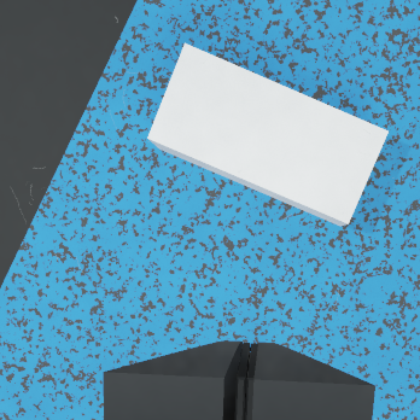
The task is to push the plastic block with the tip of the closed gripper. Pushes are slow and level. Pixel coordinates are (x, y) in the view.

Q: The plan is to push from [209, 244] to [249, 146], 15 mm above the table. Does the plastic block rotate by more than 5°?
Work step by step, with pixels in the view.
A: In the view, it goes mostly up.
The center of mass is at [267, 140].
The push's line passes left of the center of mass.
Pushing up, left of the center of mass, turns it clockwise.
Answer: Yes.
